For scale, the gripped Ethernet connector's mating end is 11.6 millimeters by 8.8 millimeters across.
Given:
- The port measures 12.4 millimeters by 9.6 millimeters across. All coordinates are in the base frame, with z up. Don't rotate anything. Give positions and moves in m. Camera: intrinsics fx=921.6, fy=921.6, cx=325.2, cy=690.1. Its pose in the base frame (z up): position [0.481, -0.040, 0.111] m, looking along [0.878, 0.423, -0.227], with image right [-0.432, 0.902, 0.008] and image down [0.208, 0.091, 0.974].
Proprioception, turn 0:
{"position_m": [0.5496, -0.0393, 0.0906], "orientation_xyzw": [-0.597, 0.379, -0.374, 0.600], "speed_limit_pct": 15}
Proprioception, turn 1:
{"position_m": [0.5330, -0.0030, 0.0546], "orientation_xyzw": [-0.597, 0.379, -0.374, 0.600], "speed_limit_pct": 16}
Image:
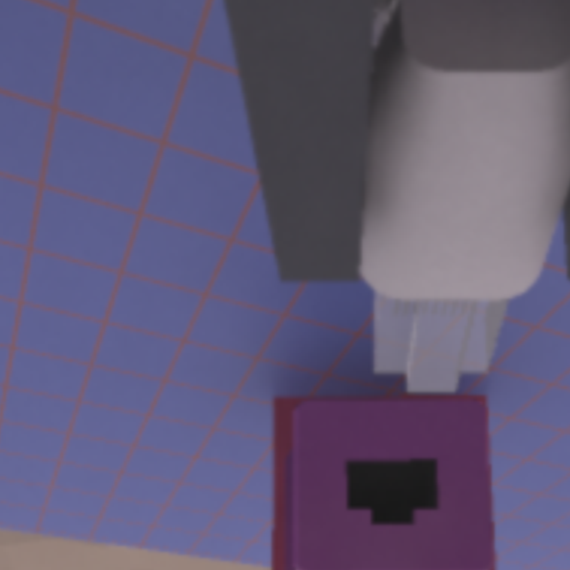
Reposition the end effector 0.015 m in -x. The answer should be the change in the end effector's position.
[-0.0150, 0.0000, 0.0000]
